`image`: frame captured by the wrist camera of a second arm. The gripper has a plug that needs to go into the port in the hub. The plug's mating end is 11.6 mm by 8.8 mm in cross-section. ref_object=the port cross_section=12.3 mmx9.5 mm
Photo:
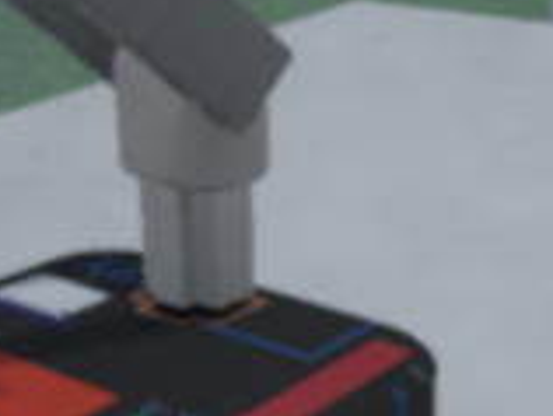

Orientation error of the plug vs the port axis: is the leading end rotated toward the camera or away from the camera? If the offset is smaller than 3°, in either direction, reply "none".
none

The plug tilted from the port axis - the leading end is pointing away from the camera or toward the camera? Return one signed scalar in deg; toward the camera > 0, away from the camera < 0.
+0.1

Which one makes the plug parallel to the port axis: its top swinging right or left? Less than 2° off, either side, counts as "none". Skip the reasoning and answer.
none
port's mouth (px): (197, 299)
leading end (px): (199, 290)
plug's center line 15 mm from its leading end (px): (194, 171)
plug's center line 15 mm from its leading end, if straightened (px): (195, 171)
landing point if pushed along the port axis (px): (200, 299)
